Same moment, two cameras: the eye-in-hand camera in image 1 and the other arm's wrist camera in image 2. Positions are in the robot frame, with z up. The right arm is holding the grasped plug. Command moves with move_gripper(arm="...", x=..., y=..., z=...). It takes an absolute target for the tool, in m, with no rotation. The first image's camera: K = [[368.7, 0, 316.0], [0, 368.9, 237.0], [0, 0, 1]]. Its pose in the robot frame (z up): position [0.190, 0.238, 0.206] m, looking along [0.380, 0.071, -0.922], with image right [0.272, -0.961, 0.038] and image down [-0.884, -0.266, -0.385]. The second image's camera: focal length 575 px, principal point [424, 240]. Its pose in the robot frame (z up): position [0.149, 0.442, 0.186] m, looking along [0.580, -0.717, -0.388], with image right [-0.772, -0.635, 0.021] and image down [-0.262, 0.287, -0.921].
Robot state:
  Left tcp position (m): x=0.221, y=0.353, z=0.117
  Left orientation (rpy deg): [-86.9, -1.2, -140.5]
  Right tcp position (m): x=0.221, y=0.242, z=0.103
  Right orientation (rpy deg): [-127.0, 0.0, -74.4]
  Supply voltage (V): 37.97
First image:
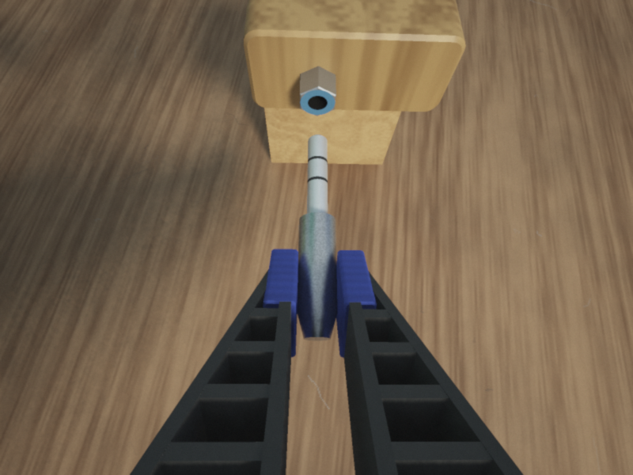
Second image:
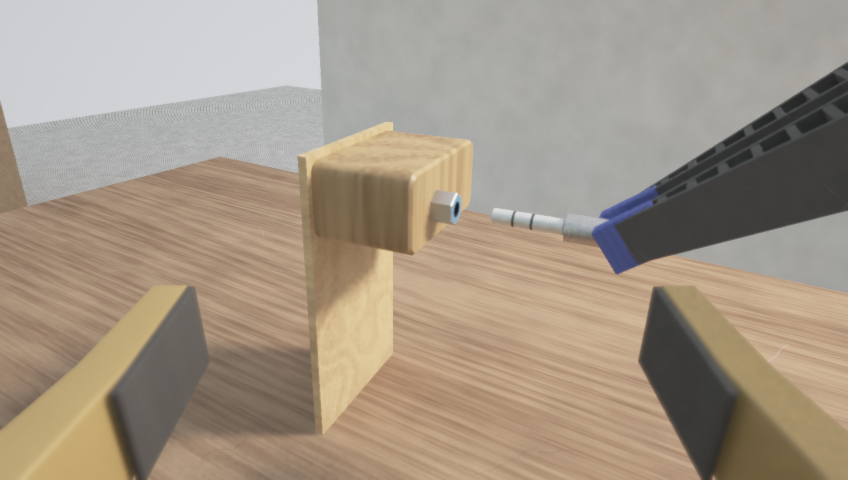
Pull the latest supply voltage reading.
37.97 V
